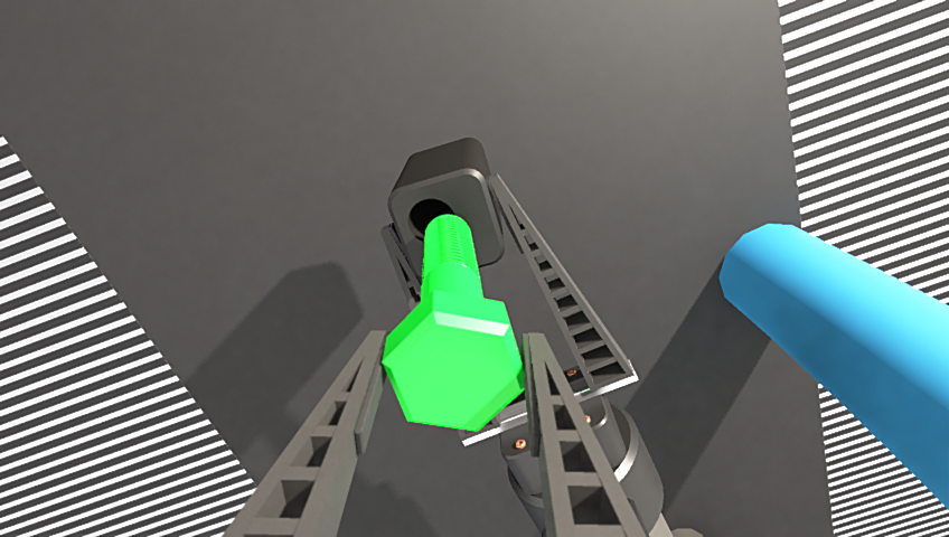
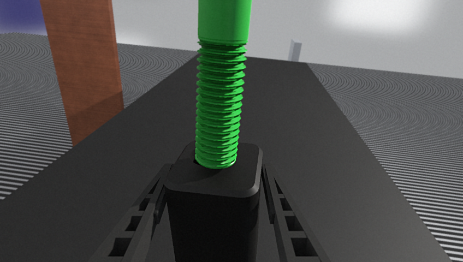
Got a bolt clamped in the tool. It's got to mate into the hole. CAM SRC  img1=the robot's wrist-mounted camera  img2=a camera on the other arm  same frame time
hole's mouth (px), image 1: [432, 221]
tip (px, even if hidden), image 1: [447, 236]
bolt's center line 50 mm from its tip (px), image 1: [450, 284]
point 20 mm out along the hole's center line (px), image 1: [428, 239]
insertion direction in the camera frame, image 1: [0.00, -0.42, 0.91]
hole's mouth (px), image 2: [209, 155]
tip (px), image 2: [215, 158]
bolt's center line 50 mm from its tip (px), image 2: [222, 49]
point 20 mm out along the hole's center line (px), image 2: [208, 119]
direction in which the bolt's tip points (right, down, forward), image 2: [-0.08, 0.90, 0.43]
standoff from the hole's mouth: 3.0 mm
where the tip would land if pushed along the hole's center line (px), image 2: [216, 163]
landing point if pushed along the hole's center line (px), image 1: [448, 233]
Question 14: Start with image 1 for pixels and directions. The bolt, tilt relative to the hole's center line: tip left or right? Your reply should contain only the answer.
left
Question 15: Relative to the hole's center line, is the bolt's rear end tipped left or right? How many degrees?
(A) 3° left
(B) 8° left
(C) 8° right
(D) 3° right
D
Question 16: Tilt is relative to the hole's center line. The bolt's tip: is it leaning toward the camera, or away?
away
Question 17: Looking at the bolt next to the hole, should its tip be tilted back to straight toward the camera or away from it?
Its tip should be tilted back toward the camera.
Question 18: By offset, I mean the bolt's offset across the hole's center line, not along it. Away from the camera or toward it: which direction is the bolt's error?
Away from the camera.
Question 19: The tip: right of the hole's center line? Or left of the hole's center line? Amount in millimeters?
right, 7.6 mm
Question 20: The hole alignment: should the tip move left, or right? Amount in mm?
left, 7.6 mm
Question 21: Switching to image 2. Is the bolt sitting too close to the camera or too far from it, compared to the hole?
Too close
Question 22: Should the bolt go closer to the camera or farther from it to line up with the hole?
Farther
